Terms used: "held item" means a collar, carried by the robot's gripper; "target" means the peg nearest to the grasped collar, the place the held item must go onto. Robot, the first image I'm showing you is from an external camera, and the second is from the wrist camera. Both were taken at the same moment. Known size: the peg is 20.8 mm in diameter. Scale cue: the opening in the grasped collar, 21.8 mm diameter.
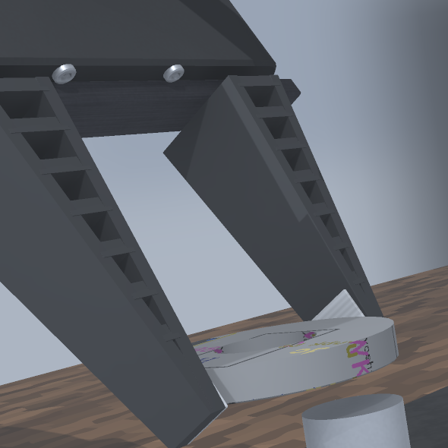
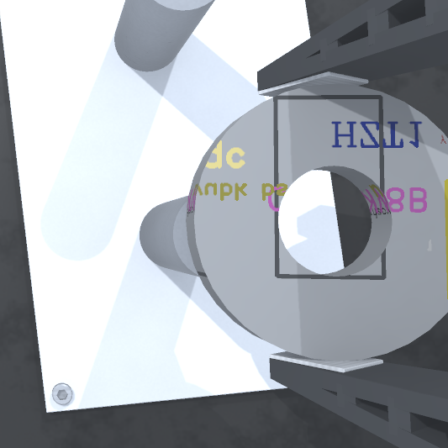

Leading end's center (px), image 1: (270, 375)
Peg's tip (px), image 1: (352, 406)
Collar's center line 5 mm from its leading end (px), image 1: (266, 351)
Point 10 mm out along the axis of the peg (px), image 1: (344, 357)
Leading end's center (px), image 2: (317, 221)
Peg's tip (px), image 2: (219, 234)
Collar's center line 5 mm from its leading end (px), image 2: (329, 221)
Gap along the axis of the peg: 0.0076 m
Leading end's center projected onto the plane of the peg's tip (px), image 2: (301, 222)
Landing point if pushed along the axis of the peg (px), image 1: (276, 411)

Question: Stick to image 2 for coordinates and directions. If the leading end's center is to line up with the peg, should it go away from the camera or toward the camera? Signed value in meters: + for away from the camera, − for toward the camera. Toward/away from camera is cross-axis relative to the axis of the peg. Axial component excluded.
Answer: -0.0180

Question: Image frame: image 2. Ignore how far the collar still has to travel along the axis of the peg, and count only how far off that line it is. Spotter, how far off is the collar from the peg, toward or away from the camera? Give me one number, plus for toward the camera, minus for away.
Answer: -18.0 mm

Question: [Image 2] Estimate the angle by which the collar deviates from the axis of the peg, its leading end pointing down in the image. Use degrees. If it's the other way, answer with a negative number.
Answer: 0

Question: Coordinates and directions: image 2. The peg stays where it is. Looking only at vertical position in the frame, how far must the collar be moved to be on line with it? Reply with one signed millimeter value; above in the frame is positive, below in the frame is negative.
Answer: -1.8 mm

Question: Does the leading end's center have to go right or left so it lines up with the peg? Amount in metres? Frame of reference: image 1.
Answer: Right, 0.0156 m

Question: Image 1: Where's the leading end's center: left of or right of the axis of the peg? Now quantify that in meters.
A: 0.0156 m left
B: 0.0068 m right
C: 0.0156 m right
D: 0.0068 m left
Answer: A
